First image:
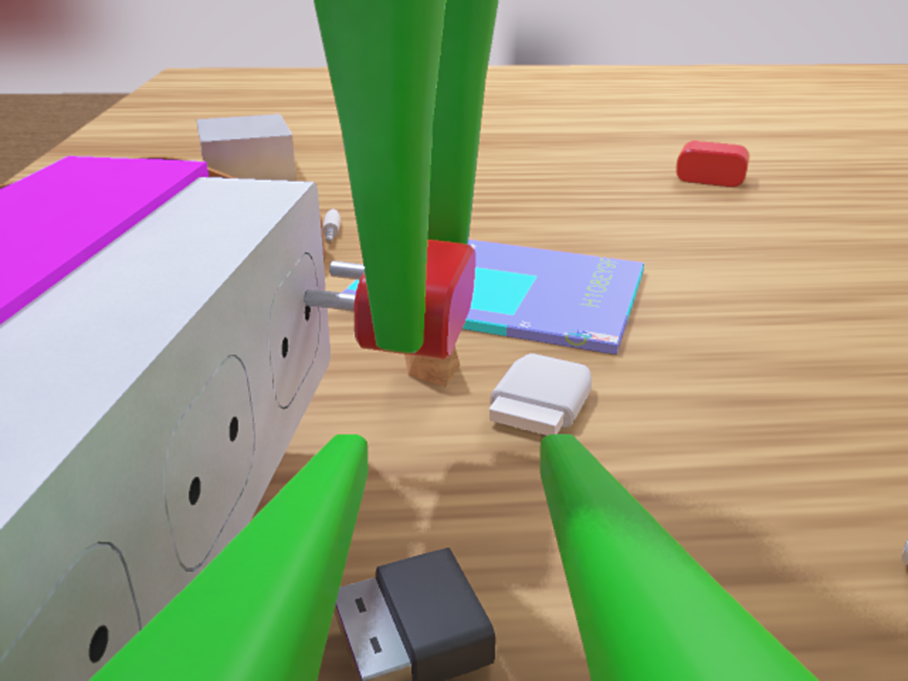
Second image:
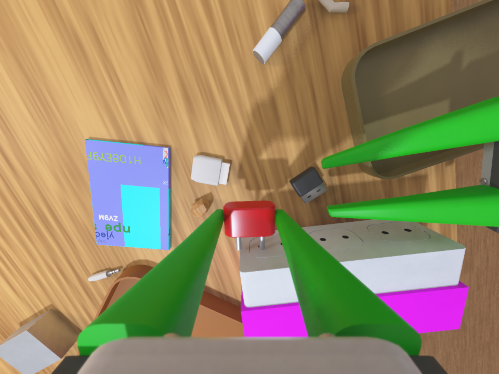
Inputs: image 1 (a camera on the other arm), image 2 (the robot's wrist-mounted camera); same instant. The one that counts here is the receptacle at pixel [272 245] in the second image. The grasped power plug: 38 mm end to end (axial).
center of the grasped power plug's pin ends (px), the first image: [319, 282]
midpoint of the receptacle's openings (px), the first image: [296, 328]
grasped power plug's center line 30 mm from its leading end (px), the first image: [430, 296]
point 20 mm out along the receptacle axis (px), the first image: [376, 333]
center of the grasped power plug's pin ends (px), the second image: [250, 249]
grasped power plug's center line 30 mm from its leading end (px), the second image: [249, 214]
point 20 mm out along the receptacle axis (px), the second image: [270, 223]
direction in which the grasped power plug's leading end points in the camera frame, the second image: [0.03, 0.98, 0.22]
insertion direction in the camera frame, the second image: [0.11, 0.96, 0.25]
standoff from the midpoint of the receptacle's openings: 0.0010 m
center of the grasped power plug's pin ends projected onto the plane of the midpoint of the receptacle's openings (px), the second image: [250, 250]
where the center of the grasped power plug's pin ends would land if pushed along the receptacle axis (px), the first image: [315, 282]
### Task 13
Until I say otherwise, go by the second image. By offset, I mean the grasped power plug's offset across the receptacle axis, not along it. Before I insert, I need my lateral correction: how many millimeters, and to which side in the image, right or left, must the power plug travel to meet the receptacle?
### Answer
18.2 mm, right
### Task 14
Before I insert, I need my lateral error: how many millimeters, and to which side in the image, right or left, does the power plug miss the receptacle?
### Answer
18.2 mm, left
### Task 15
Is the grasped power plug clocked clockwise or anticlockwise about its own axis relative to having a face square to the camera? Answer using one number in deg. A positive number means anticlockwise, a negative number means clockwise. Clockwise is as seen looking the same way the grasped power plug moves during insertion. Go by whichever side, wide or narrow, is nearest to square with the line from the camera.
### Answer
-1
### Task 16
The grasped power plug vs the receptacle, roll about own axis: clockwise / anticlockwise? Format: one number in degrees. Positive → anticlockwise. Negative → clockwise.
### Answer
-1
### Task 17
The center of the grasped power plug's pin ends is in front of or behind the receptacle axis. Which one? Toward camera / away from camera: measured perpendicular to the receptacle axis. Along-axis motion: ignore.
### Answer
in front
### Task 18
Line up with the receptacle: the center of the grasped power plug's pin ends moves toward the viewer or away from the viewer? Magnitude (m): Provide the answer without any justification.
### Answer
away, 0.0047 m
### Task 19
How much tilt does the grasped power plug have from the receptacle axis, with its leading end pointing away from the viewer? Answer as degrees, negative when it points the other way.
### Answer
-2
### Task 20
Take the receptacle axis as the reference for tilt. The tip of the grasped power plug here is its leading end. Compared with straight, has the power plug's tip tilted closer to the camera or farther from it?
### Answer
Closer to the camera.
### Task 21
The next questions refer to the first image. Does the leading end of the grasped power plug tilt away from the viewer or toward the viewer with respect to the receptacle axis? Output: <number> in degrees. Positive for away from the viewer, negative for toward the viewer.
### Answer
3
